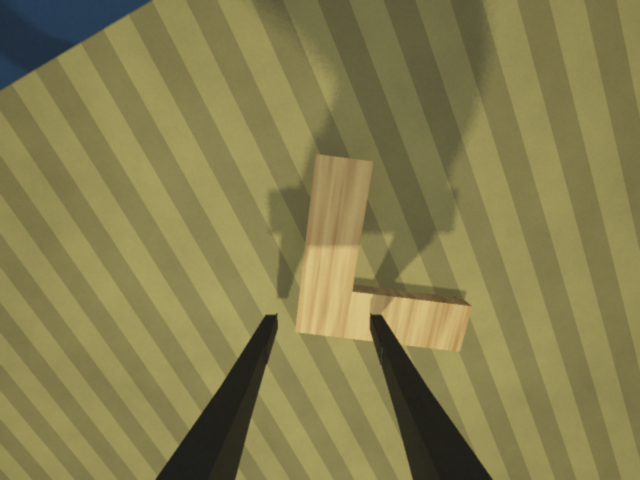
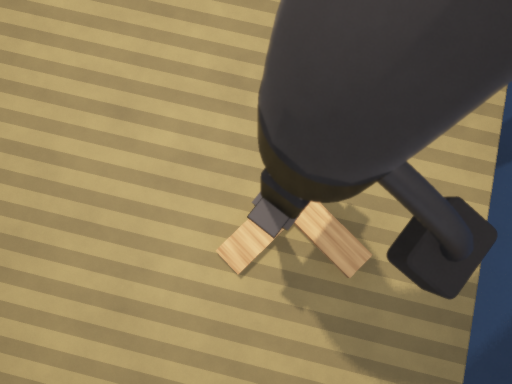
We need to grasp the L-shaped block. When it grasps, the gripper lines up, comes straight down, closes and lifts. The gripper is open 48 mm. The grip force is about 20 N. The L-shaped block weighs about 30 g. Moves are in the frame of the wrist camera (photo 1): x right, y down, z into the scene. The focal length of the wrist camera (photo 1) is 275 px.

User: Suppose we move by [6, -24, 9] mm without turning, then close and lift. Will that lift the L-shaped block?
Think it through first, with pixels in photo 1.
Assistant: Open fingertips: [291, 272] and [377, 272]
Their height above the table: 5 mm
Way in: clear.
The fingers overlap it by 6 mm from their tips.
Width at the pads: 28 mm
Once gripped, the pads press on it about 5° from head-on.
Weight: about 30 g
Center of mass: [361, 278], 19 mm horizontally from the middle of where it's gripped
The pads can hold that.
Answer: Yes

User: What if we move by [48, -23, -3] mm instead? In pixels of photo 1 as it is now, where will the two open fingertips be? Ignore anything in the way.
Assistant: [369, 276] and [463, 276]

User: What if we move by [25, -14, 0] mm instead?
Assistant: [325, 294] and [417, 294]

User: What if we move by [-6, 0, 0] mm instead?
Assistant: [265, 320] and [357, 320]

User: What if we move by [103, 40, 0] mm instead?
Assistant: [475, 397] and [567, 397]
